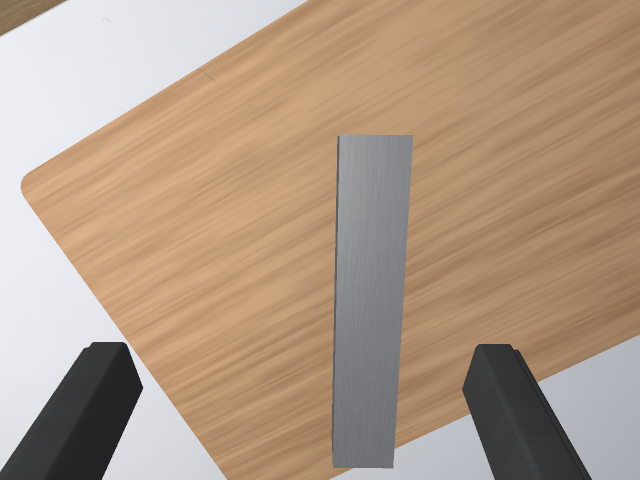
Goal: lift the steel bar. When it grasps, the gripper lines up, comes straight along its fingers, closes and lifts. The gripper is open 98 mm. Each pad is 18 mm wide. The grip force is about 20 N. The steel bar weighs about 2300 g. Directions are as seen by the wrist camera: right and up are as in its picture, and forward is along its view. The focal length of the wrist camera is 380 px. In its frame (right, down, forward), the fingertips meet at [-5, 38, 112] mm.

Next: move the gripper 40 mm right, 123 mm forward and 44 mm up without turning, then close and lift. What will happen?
It slips out of the fingers as they lift.
